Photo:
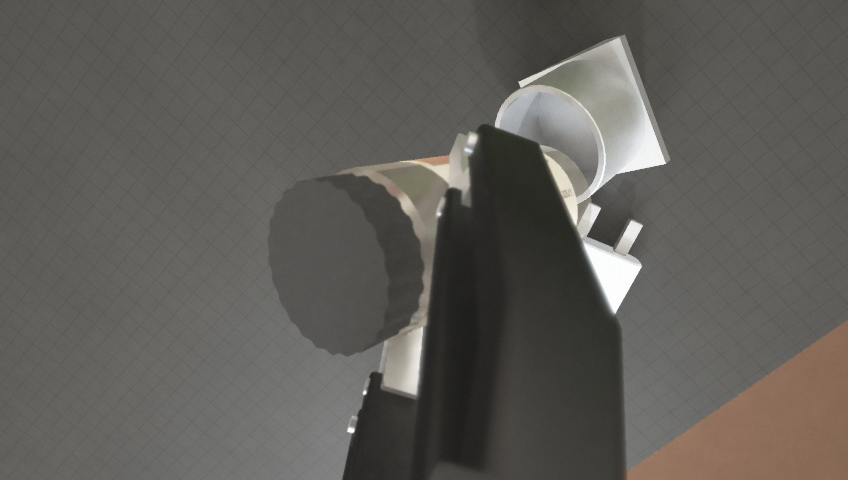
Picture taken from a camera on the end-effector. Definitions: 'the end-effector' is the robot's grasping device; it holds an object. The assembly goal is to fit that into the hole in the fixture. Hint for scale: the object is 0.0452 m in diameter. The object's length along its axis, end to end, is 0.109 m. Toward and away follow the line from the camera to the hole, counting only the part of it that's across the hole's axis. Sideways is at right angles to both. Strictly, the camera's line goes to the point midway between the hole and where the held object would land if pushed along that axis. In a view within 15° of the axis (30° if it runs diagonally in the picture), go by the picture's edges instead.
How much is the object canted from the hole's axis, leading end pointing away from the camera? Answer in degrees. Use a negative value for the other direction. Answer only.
18
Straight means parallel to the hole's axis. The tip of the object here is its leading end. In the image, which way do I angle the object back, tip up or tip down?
Tip up
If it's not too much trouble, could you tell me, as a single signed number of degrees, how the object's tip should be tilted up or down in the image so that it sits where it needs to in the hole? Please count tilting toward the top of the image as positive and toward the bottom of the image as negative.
+11°
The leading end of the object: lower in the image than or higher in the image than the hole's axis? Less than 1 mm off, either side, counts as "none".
lower
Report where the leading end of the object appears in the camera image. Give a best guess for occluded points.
(537, 203)
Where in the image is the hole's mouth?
(545, 148)
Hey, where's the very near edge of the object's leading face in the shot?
(581, 177)
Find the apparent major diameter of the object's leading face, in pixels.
106
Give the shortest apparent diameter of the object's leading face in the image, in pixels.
95
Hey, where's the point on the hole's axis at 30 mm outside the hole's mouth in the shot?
(500, 179)
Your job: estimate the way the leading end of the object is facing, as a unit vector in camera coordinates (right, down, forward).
[0.63, -0.20, 0.75]
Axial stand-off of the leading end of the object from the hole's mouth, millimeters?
22.5 mm
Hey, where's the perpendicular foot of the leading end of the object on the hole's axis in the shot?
(512, 171)
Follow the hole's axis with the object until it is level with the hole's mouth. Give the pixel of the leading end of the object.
(568, 179)
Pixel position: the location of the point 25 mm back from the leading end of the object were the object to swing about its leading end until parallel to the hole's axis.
(497, 233)
